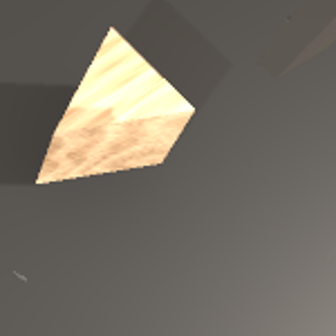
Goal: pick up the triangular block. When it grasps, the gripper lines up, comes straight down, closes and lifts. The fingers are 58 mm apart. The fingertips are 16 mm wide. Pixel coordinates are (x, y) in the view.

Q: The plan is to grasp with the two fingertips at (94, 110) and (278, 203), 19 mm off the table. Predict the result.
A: A finger hits the triangular block on the way in.
